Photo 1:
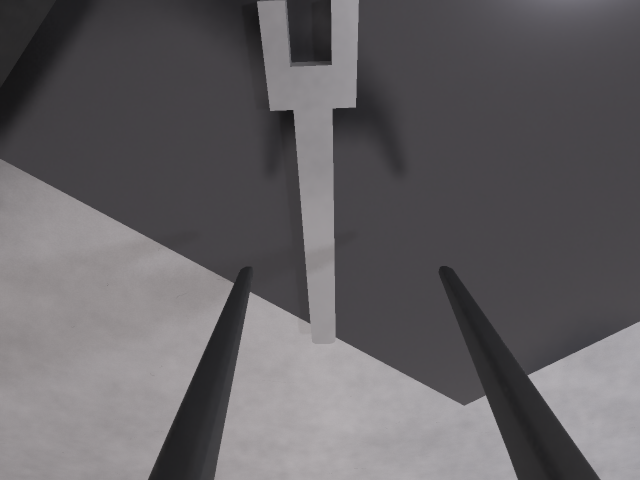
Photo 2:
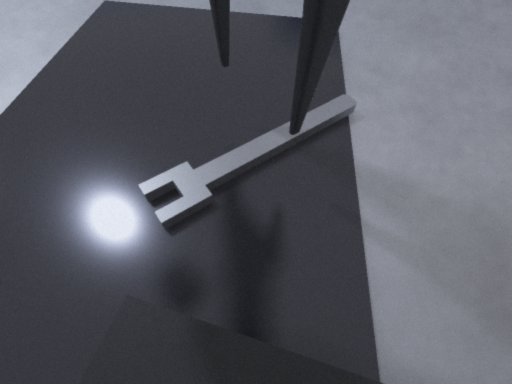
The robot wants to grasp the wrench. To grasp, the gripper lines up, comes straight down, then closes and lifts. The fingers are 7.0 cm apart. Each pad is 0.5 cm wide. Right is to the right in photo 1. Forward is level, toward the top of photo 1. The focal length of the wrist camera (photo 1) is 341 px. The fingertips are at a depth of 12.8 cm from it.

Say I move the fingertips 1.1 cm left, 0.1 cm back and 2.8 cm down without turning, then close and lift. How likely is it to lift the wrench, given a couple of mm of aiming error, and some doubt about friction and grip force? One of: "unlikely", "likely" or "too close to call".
unlikely
